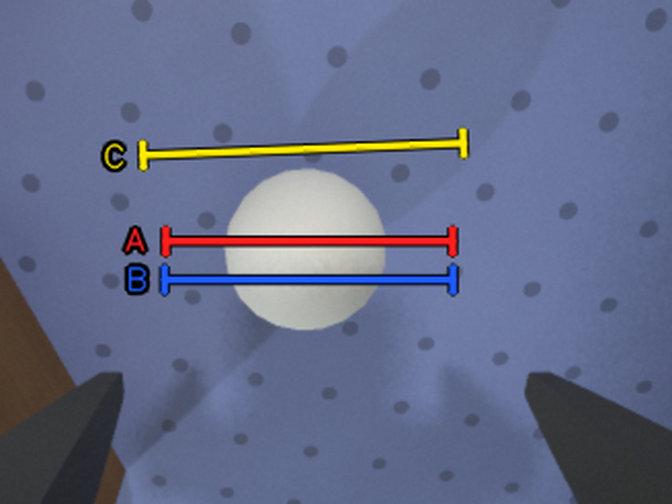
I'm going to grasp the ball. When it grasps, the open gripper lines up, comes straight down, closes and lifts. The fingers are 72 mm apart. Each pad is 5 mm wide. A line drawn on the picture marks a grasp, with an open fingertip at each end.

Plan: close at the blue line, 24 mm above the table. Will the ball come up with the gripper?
Yes
